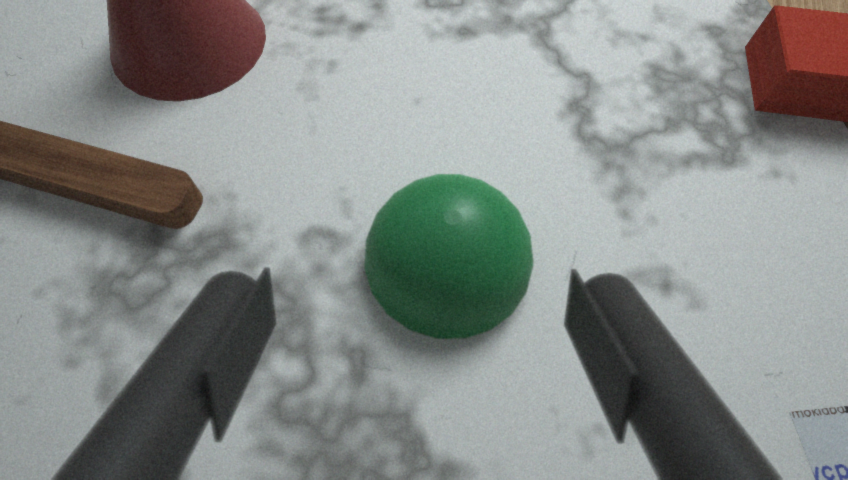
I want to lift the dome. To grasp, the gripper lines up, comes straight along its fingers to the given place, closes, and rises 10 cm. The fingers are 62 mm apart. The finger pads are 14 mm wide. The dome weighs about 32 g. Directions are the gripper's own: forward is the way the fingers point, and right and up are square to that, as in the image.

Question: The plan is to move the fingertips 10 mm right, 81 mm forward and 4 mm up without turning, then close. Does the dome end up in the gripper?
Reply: No.

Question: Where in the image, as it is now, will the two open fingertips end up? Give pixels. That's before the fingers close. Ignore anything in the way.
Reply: (362, 170) and (539, 172)

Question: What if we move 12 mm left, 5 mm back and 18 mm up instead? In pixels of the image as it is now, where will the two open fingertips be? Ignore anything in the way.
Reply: (194, 226) and (521, 228)

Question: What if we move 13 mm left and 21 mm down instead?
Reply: (224, 375) and (498, 376)
